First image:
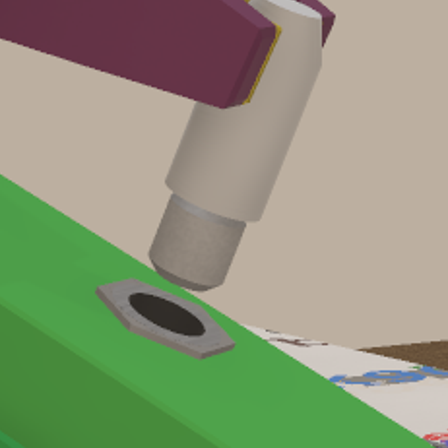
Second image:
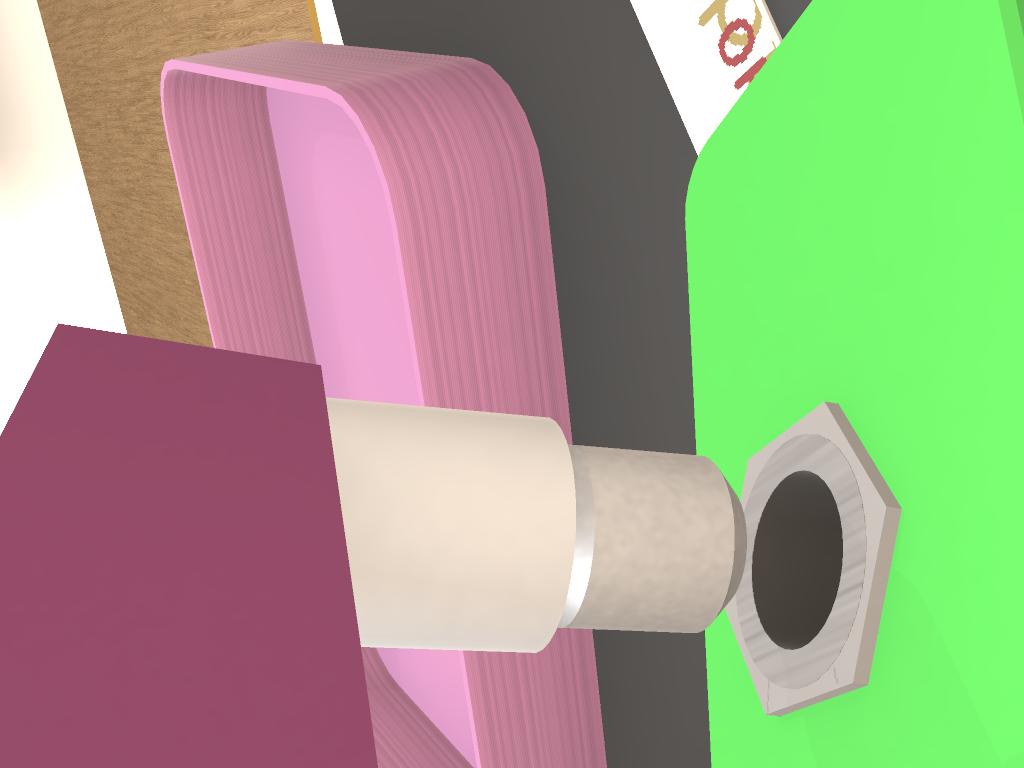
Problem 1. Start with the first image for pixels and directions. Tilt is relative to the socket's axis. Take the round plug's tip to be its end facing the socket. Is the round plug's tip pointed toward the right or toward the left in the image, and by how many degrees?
Toward the right, 2.8°
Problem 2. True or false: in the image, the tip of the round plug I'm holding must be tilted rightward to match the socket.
False
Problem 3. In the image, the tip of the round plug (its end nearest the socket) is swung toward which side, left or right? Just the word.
right
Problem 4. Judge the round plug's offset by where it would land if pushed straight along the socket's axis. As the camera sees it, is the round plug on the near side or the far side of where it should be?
the near side
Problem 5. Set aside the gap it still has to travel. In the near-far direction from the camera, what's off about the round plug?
It's too near the camera.
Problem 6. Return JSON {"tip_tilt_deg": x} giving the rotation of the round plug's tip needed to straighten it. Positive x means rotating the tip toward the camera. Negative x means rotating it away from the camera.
{"tip_tilt_deg": -2.2}
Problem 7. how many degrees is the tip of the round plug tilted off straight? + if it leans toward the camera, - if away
+2.2°
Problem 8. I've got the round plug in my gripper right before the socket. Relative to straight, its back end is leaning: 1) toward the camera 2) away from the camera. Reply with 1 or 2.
2
